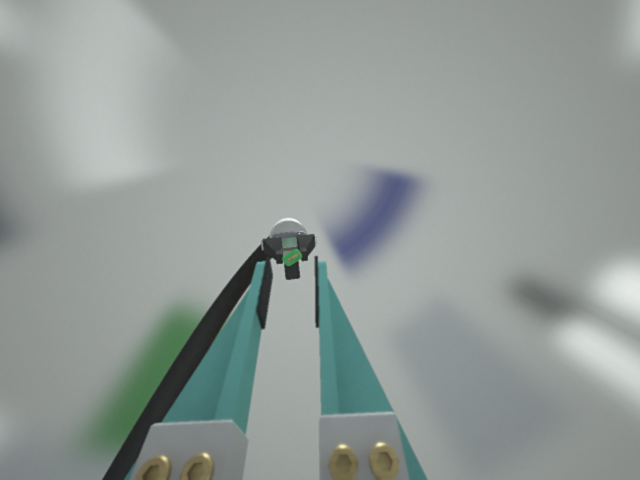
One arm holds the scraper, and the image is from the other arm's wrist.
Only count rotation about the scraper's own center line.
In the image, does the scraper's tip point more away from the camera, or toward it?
Toward

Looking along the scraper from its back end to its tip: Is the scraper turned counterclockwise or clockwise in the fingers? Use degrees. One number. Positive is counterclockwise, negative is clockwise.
-26

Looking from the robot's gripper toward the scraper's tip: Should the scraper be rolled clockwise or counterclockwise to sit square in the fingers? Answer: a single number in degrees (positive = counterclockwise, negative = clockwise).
26
